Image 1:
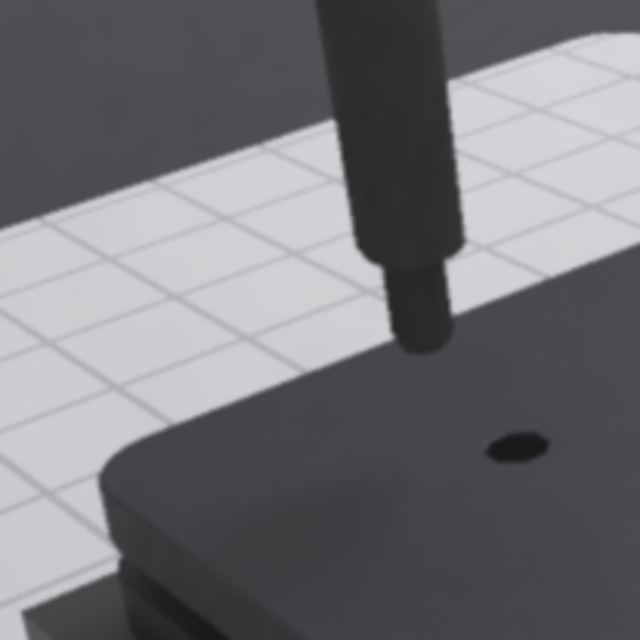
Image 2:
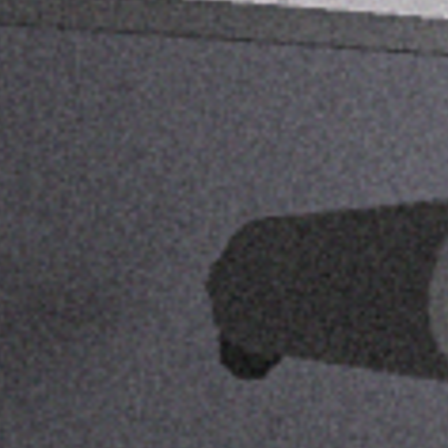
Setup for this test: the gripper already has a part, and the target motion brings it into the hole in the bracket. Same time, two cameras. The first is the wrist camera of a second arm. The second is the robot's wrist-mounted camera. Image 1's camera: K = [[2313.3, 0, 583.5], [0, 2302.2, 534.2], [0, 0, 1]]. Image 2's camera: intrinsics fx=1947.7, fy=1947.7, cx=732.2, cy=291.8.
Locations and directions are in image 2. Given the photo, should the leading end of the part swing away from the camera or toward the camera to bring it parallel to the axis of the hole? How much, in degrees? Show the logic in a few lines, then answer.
If it were straight, the part would be seen about 17° from end-on
It's seen about 17° from end-on
Its back end leans 17 - 17 = 0°
=> 0 deg

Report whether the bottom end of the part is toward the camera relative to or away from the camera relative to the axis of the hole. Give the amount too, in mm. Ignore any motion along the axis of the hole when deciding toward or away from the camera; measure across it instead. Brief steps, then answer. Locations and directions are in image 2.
Image 2: leading end at [233, 284], hole at [250, 347]
Image 1: leading end at [424, 344], hole at [517, 447]
Let g be the gap along the axis, d the offset away from image 2's camera, and s the offset downward in image 2
s ≈ -5.0 mm
In image 2 it looks -1.8 mm out along the axis: 0.31 g + 0.95 d + 0.05 s = -1.8
In image 1 it looks 9.3 mm out along the axis: 0.88 g + 0.24 d - 0.4 s = 9.3
Solving: g = 9.6 mm, d = -4.8 mm
=> Toward, 4.8 mm
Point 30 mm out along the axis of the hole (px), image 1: [478, 105]
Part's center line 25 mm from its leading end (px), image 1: [383, 53]
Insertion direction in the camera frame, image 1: [0.09, 0.86, 0.51]
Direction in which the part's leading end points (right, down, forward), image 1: [0.09, 0.85, 0.52]
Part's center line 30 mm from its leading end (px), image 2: [368, 288]
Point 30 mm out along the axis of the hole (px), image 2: [383, 358]
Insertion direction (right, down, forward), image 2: [-0.53, 0.00, 0.85]
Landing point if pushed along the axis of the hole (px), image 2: [198, 285]
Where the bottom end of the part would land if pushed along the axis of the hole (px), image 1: [437, 444]
